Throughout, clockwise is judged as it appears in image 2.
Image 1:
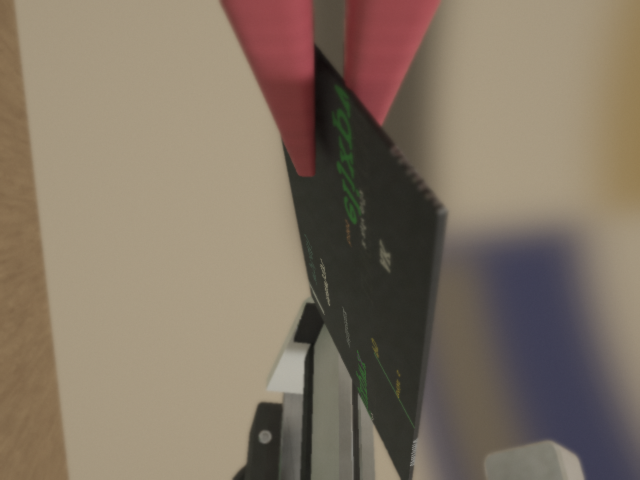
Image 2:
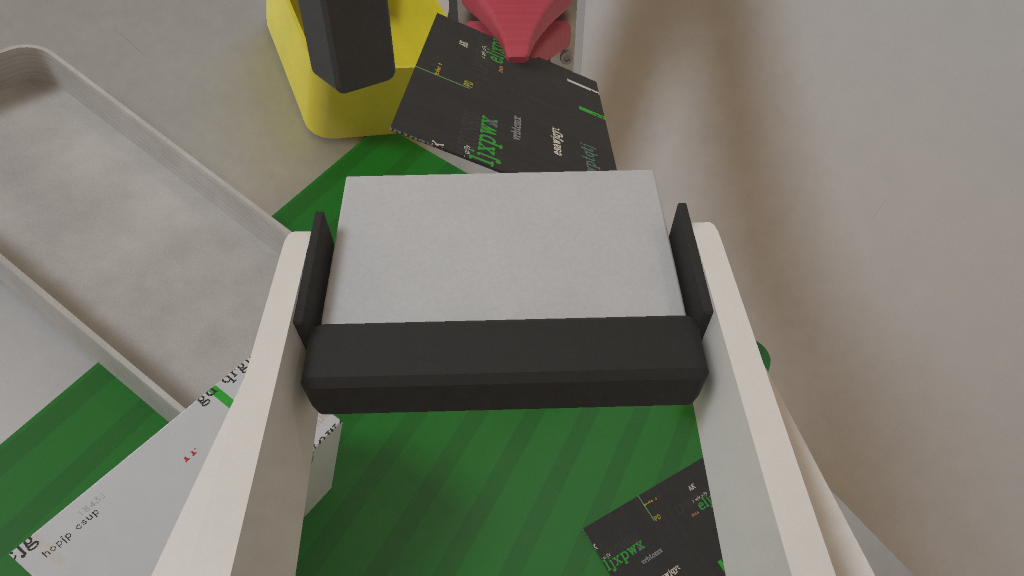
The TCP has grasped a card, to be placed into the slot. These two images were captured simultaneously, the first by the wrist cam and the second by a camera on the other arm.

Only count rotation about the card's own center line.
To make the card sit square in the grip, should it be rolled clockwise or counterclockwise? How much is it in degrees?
23 degrees counterclockwise

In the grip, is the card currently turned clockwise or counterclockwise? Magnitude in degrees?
23 degrees clockwise
